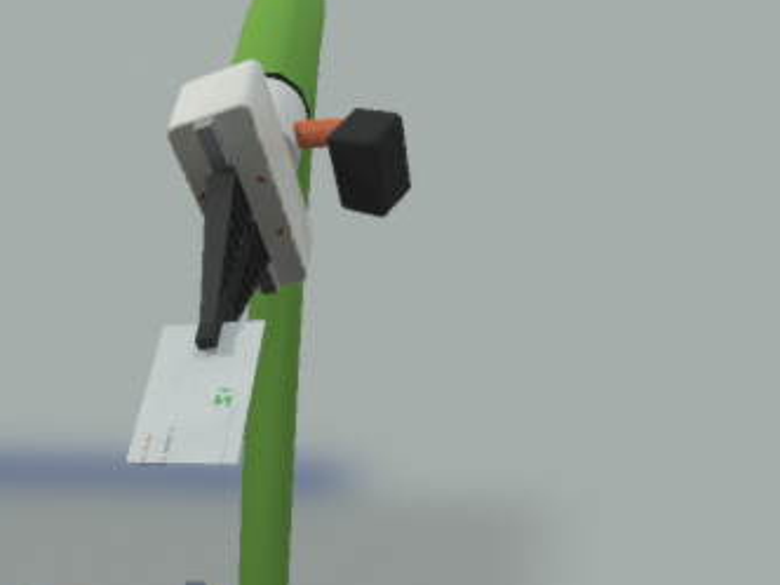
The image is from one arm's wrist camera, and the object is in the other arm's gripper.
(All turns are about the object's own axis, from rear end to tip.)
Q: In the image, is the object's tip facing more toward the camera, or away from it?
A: toward
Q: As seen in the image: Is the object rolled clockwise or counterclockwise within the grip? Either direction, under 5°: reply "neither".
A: clockwise
